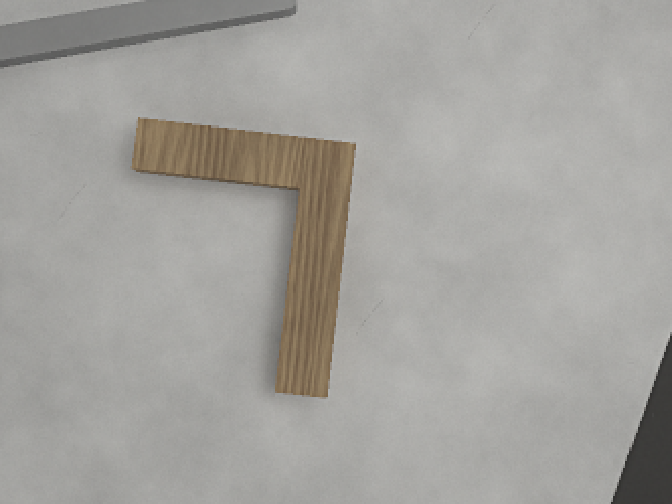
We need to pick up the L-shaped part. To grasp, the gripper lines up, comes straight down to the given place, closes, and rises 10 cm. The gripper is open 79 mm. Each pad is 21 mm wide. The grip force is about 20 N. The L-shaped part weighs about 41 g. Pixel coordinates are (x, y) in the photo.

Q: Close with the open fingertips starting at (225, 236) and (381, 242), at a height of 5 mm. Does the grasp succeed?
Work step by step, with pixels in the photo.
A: Way in: clear.
The fingers overlap it by 7 mm from their tips.
Width at the pads: 27 mm
Once gripped, the pads press on it head-on.
Weight: about 41 g
Center of mass: (277, 221), 24 mm horizontally from the middle of where it's gripped
The pads can hold that.
Answer: Yes
